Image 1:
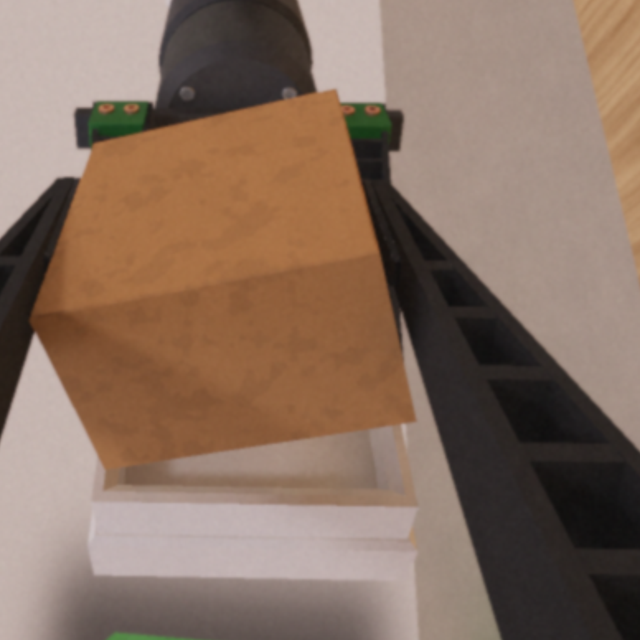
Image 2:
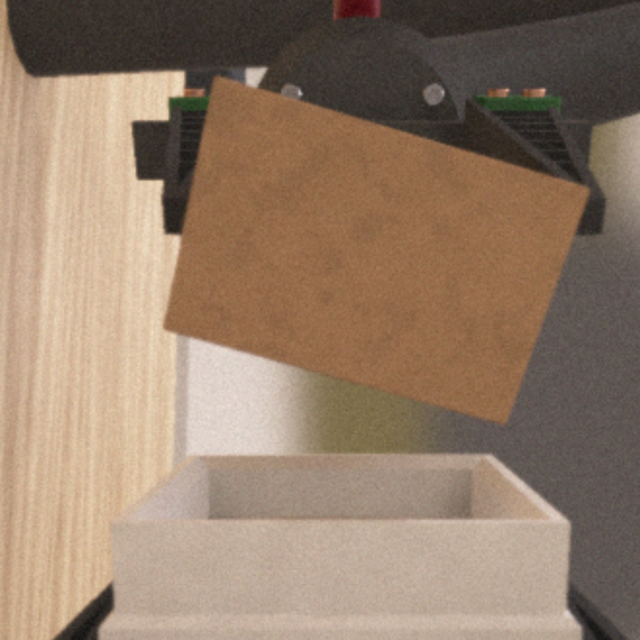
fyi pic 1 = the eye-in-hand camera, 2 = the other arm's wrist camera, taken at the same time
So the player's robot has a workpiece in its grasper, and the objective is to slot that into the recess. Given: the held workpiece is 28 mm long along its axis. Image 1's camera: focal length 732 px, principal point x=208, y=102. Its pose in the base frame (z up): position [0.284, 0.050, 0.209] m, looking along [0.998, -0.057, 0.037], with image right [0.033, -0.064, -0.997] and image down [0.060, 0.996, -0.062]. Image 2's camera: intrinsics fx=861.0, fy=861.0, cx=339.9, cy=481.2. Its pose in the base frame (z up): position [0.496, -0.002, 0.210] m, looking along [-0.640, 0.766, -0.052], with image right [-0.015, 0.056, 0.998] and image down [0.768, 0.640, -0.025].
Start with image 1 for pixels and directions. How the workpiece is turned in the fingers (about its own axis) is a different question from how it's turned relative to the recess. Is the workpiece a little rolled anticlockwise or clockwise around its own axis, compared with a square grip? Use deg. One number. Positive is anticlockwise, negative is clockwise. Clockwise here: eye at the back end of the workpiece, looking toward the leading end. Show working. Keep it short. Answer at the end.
Across its leading end, its midline runs from x=127, y=354 to x=388, y=307
Square in the fingers, that would run from x=127, y=356 to x=387, y=305
So it's rolled about 1° clockwise
=> -1
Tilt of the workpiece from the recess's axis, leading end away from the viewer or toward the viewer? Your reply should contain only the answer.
Toward
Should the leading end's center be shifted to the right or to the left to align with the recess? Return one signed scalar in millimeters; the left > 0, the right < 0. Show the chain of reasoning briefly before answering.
Leading end at x=254, y=331, recess at x=249, y=361
Gap along the axis ≈ 18.6 mm
Pushed straight in, it lands at x=250, y=397
Its miss has a component of 2.9 px to the right
Scale that way ≈ 5.64 px/mm
Offset = 2.9 / 5.64 = 0.5 mm
=> 0.5
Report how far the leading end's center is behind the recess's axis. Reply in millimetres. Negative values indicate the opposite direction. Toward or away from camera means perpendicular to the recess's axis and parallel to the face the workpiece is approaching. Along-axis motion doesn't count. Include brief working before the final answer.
Image 1: leading end at x=254, y=331, recess at x=249, y=361
Image 2: leading end at x=340, y=344, recess at x=340, y=481
Let g be the gap along the axis, d the offset away from image 1's camera, and s the offset to the right in image 1
s ≈ 0.5 mm
In image 1 it looks 4.5 mm out along the axis: 0.56 g + 0.83 d = 4.5
In image 2 it looks 19.6 mm out along the axis: 0.98 g - 0.18 d + 0.01 s = 19.6
Solving: g = 18.7 mm, d = -7.2 mm
=> -7.2
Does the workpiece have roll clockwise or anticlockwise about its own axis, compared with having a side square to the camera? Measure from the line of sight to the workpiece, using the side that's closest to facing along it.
Clockwise
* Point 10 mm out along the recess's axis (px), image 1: x=251, y=326
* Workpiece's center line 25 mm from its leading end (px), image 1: x=211, y=204
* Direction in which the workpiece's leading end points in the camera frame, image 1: [0.27, 0.86, 0.42]
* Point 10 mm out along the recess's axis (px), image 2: x=340, y=409
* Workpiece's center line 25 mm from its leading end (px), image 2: x=390, y=165
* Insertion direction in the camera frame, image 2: [0.00, 0.98, 0.18]
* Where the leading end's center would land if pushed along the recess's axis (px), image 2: x=340, y=472
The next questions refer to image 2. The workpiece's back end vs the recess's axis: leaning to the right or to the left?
Right
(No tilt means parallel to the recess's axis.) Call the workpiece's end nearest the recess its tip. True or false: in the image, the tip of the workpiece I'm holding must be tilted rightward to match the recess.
True
